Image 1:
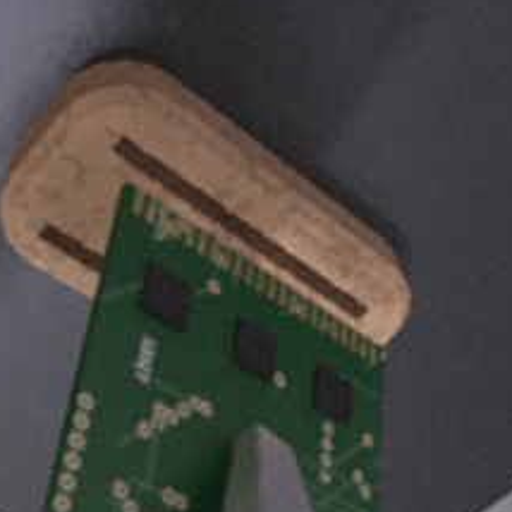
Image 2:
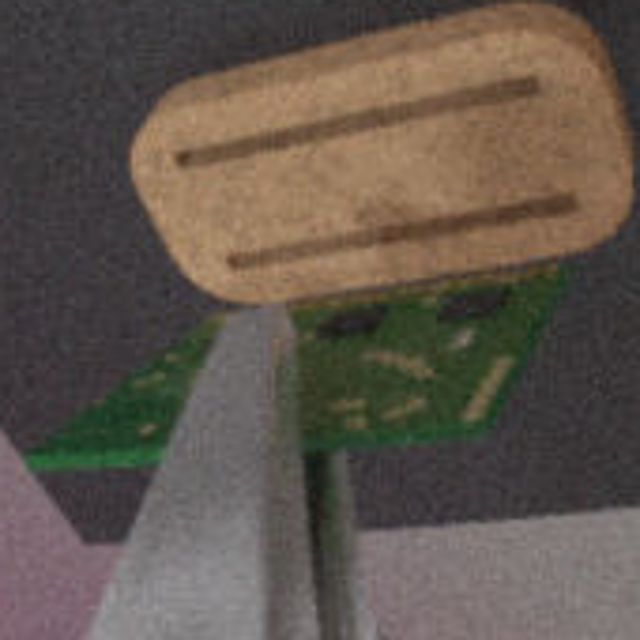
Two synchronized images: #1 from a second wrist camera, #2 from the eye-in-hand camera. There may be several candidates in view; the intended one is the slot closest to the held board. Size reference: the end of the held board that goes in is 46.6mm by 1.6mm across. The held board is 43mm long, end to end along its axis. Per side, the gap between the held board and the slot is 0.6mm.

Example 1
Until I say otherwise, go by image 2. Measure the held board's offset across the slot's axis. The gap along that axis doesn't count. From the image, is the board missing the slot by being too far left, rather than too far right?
No

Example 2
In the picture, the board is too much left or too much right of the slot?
Too much right

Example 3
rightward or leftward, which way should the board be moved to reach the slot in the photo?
leftward

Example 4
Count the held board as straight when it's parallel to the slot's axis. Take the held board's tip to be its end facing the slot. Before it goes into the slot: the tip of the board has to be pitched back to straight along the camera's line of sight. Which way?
Toward the lens

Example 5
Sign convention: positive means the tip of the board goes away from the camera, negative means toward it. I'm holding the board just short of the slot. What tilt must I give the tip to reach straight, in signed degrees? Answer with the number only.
-18

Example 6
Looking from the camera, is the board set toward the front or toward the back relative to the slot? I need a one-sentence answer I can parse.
It is set toward the back.

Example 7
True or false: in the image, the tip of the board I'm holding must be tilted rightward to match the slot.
False

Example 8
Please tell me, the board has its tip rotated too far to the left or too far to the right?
Too far to the right.

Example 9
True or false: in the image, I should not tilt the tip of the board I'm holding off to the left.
False
